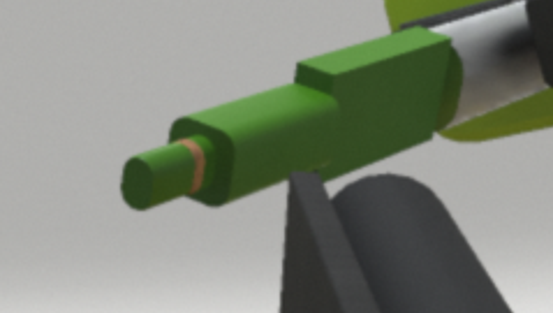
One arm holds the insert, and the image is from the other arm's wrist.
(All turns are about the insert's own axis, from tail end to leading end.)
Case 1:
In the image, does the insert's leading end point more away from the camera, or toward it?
toward
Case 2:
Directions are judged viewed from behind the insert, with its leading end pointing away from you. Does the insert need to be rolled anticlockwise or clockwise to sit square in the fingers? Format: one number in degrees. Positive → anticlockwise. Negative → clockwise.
-29
